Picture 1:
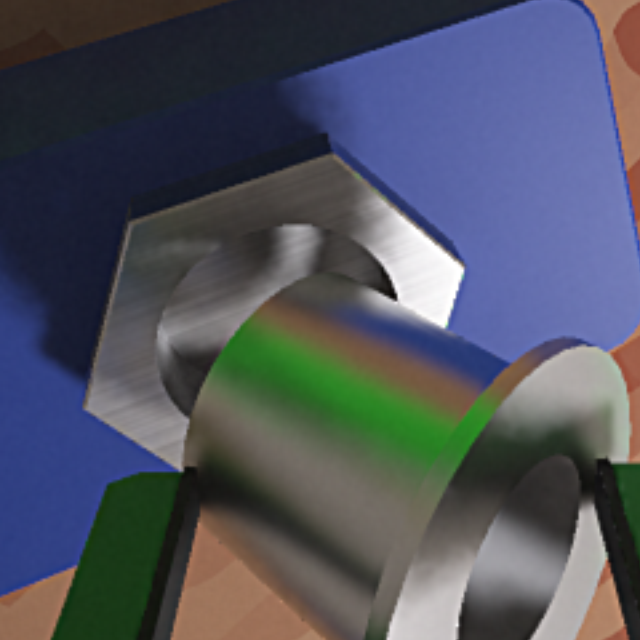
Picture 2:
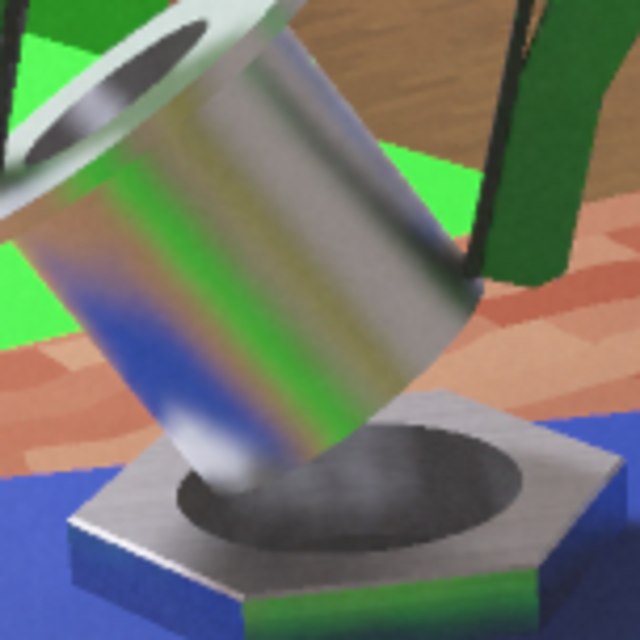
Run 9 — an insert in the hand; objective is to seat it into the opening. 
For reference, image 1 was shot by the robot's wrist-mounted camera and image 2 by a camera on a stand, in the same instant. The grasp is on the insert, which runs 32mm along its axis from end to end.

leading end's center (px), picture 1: [291, 401]
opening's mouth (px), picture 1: [281, 336]
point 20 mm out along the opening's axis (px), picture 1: [304, 456]
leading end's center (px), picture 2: [346, 382]
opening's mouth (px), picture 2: [349, 486]
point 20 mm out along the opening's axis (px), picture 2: [337, 270]
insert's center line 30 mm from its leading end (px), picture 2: [133, 113]
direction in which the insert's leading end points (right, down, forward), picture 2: [0.58, 0.75, 0.31]
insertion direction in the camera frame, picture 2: [0.02, 0.92, 0.38]
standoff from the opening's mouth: 8.9 mm
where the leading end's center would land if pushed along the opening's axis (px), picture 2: [351, 476]
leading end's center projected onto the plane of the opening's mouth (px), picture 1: [282, 352]
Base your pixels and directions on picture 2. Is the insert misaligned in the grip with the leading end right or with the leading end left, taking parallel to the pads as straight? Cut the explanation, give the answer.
right
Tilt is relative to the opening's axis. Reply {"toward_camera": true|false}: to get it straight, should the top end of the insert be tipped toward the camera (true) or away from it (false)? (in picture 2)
{"toward_camera": true}
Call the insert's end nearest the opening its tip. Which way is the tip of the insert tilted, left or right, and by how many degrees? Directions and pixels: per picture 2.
Right, 33.9 degrees
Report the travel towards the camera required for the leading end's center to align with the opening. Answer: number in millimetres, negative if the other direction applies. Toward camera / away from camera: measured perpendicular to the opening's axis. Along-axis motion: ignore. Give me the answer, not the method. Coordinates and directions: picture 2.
2.2
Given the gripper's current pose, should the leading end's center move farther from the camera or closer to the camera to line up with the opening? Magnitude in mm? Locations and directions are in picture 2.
closer, 2.2 mm
